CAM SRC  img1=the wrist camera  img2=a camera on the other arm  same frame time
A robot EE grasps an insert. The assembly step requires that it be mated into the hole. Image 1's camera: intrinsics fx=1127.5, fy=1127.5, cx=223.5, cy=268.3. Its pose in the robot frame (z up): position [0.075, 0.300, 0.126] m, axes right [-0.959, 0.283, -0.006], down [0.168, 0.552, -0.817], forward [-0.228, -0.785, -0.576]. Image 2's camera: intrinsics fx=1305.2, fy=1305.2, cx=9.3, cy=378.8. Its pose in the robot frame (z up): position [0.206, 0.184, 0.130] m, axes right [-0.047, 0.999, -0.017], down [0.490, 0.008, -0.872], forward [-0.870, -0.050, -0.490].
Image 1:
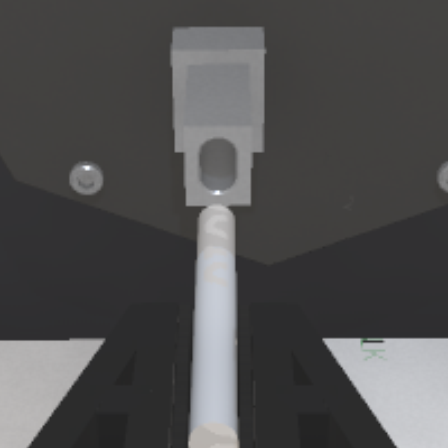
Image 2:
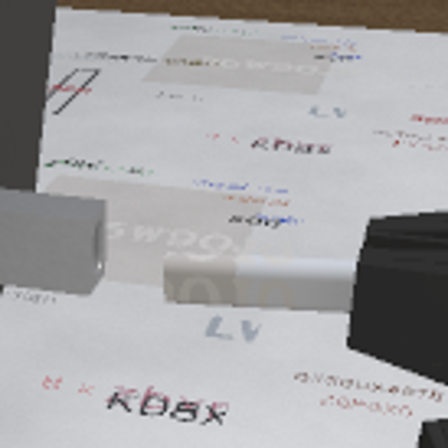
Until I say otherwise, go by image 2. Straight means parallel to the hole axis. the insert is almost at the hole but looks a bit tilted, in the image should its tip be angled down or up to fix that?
its tip should be angled up.
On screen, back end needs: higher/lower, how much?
Lower, 4°
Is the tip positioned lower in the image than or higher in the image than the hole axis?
lower
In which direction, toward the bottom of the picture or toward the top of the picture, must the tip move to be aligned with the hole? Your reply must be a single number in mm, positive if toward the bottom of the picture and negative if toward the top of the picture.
-3
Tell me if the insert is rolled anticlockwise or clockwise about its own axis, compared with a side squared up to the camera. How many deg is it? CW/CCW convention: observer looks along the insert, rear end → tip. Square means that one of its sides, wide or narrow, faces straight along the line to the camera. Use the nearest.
Can't tell exactly from this view: somewhere between 11° anticlockwise and 40° anticlockwise. A closer look or another angle would help.
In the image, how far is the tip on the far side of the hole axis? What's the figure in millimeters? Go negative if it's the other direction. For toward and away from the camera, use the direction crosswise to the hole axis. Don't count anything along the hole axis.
+1
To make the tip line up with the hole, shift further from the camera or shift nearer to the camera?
nearer
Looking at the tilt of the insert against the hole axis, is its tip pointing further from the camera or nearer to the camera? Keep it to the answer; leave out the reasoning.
further
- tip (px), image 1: (216,232)
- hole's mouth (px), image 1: (218,166)
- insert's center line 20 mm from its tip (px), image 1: (215,330)
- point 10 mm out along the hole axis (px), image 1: (217,211)
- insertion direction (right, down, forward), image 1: [0.00, -0.58, 0.82]
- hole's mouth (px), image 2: (98,248)
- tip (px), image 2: (167,277)
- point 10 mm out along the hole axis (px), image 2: (170,256)
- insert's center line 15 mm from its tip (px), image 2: (280,283)
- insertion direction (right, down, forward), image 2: [-0.94, -0.15, 0.29]
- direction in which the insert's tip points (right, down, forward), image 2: [-0.94, -0.08, 0.33]
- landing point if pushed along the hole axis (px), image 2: (97,268)
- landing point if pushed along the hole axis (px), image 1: (217,188)
